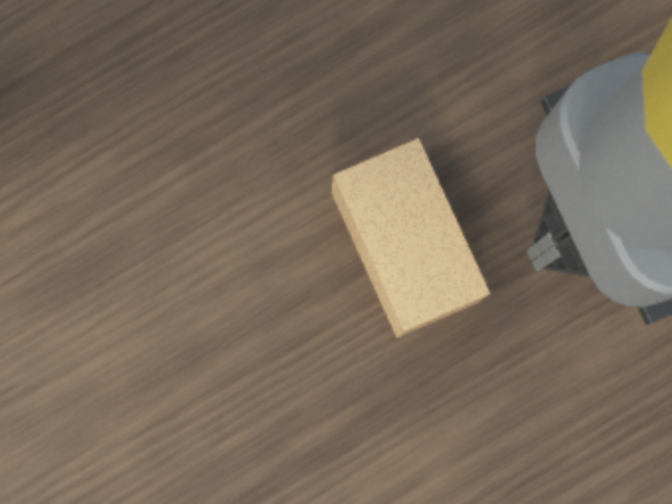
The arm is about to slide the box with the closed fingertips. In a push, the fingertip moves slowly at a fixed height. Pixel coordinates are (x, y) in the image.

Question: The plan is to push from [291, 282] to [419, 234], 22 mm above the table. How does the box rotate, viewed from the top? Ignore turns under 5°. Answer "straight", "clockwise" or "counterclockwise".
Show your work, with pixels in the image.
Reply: In the image, it goes mostly right.
The center of mass is at [407, 240].
The push's line passes through the center of mass.
Pushing right, through the center of mass, slides it with almost no turn.
Answer: straight
